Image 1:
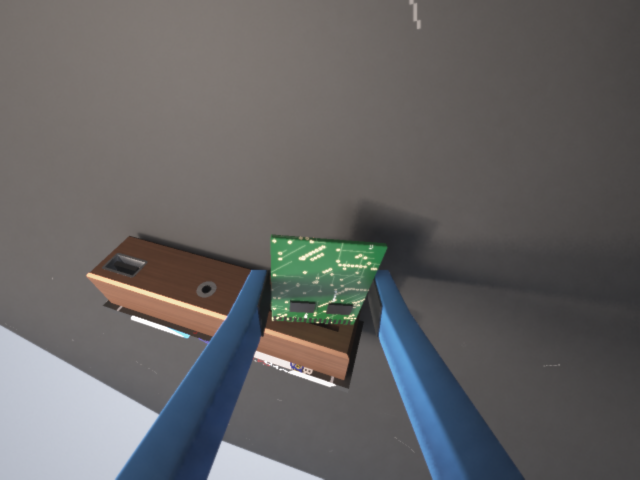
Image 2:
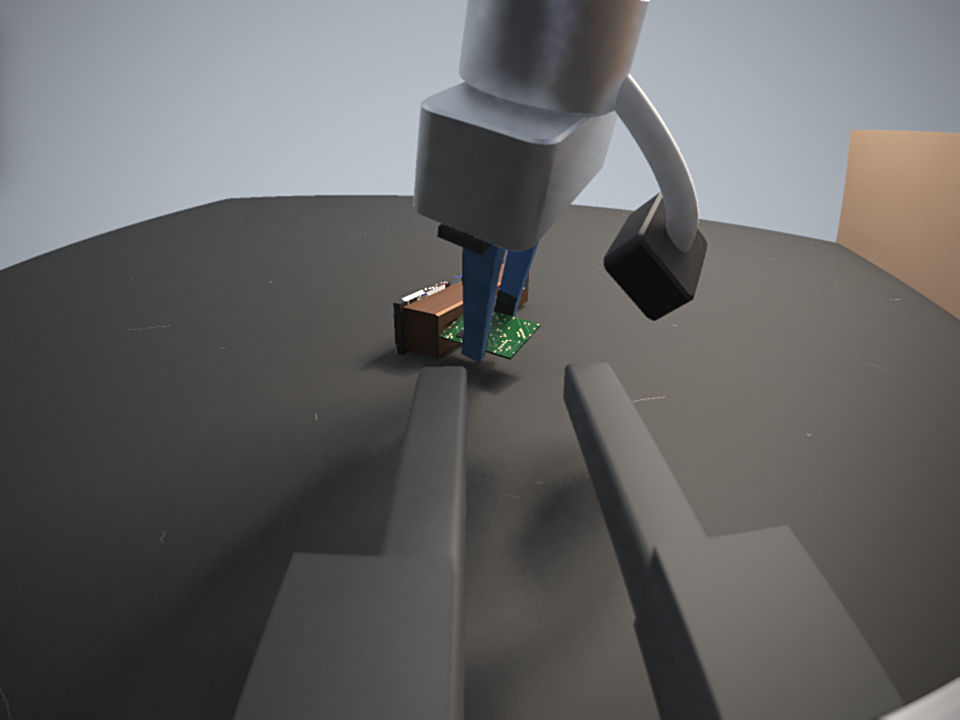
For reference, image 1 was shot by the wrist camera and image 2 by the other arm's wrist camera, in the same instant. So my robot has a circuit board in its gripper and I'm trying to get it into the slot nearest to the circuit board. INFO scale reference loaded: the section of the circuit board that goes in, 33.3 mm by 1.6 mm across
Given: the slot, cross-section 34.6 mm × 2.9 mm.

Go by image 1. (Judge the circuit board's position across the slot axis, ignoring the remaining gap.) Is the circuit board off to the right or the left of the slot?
It's off to the right.

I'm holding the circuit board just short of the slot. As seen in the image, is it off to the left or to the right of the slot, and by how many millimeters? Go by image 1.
To the right, 6 mm

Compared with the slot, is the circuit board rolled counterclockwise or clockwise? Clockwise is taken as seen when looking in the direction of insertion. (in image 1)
counterclockwise

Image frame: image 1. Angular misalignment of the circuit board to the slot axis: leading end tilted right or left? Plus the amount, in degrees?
left, 5.2°

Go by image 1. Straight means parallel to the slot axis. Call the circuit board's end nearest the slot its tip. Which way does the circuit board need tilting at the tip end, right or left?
Right

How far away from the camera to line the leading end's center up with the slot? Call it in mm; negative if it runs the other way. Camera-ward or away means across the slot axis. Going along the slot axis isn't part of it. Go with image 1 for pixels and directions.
3

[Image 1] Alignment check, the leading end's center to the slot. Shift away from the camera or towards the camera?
away
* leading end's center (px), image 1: [313, 321]
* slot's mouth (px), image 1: [299, 317]
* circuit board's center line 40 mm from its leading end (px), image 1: [325, 261]
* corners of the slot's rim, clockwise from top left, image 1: [263, 303], [340, 325], [338, 332], [260, 308]
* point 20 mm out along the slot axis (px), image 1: [297, 290]
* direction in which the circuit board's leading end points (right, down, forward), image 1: [-0.11, 0.67, 0.74]
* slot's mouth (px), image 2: [459, 319]
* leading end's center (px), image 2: [456, 321]
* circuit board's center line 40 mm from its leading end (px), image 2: [511, 337]
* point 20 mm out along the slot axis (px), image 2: [487, 325]
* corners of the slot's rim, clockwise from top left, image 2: [443, 325], [473, 309], [473, 313], [443, 329]
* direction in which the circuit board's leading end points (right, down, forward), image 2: [-0.81, -0.26, 0.52]
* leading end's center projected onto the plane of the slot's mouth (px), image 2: [453, 320]
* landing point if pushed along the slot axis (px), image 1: [313, 322]

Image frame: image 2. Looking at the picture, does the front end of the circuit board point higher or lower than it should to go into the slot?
higher
